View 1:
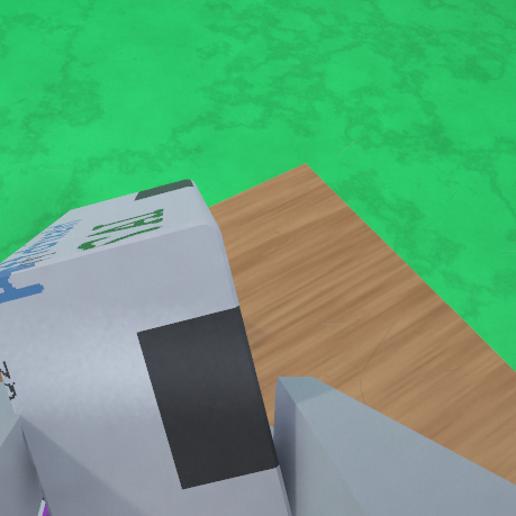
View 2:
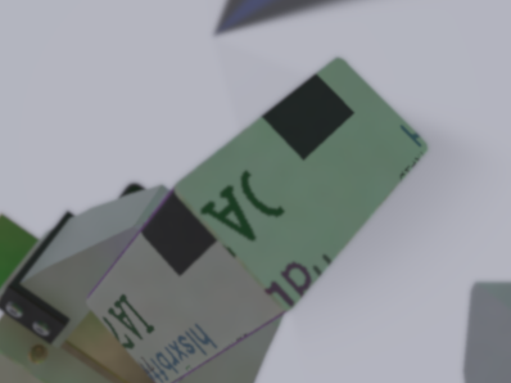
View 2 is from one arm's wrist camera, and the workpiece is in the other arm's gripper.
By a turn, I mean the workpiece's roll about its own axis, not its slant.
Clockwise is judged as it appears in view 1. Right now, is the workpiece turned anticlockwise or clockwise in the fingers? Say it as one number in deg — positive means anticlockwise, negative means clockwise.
15
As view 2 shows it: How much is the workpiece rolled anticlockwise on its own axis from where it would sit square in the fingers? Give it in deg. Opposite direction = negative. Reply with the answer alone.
-15
